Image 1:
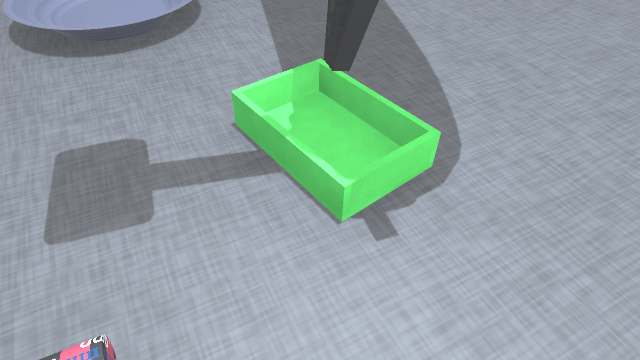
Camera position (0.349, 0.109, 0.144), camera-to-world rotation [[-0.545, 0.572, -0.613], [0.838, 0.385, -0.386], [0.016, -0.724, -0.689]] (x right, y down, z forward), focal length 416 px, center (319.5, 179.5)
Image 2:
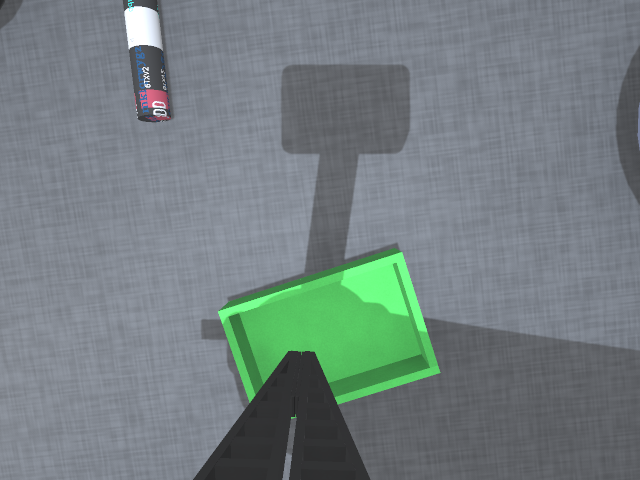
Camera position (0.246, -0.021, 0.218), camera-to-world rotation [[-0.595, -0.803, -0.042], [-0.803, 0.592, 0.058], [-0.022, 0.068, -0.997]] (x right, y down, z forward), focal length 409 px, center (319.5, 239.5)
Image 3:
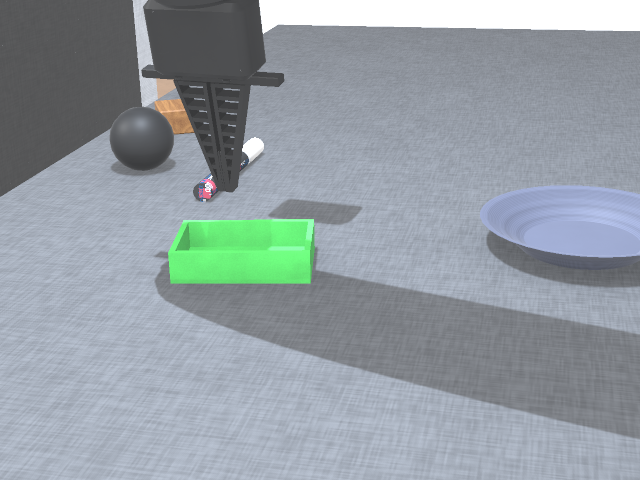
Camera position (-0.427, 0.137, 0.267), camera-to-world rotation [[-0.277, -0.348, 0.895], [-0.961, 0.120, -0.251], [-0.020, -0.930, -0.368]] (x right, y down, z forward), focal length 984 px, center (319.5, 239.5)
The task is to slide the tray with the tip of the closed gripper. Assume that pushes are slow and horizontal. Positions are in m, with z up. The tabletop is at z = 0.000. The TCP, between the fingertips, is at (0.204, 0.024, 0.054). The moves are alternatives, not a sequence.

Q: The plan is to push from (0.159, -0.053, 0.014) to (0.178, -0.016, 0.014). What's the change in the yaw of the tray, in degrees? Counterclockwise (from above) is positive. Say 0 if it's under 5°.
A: 0

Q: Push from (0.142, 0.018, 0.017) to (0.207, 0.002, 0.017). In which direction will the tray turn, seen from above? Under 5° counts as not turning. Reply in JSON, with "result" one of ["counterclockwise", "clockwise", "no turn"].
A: {"result": "counterclockwise"}

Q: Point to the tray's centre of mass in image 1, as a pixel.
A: (329, 133)

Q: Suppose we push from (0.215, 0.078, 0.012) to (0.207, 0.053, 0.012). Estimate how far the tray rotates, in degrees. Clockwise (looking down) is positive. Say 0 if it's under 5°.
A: 0

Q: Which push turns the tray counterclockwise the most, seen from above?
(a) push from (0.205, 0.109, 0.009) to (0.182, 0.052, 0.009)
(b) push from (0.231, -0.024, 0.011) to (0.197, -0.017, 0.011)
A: (a)
